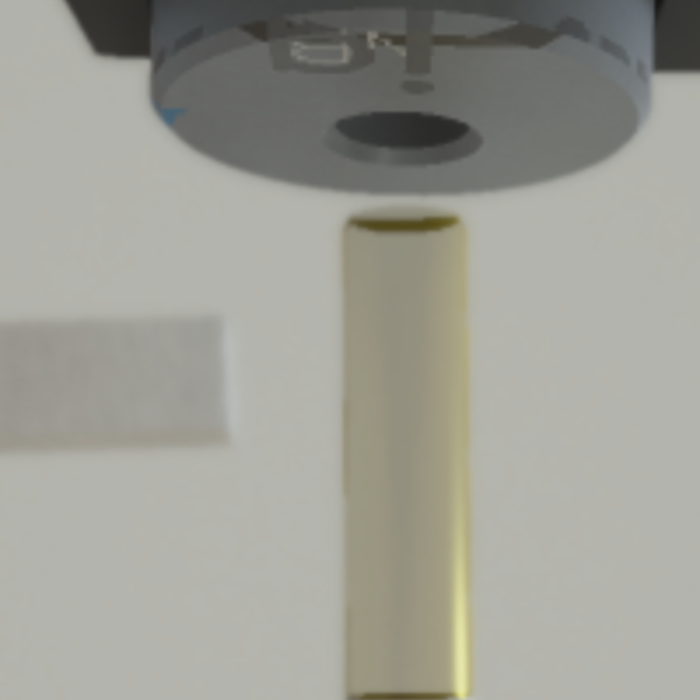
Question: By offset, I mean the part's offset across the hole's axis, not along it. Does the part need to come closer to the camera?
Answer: Yes.

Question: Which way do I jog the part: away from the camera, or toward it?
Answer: toward

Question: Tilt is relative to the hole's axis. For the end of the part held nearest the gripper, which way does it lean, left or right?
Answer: right
